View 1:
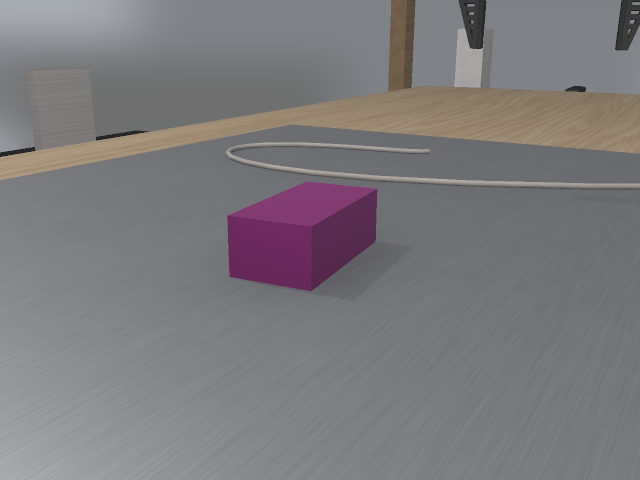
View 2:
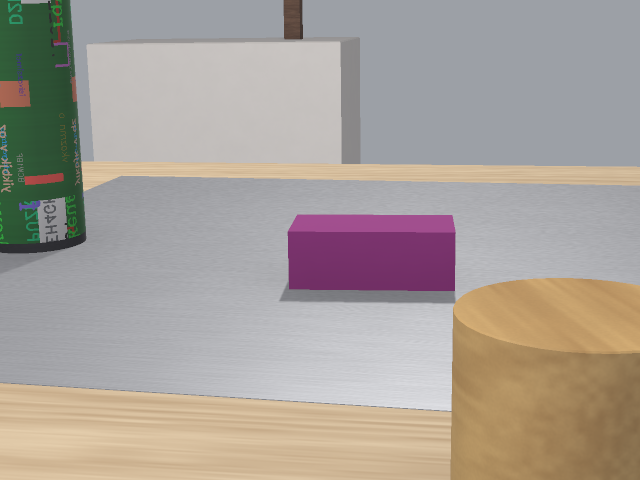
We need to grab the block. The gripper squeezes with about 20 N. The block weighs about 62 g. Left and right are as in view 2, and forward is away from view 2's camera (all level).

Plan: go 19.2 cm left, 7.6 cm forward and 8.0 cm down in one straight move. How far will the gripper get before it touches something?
About 17.1 cm
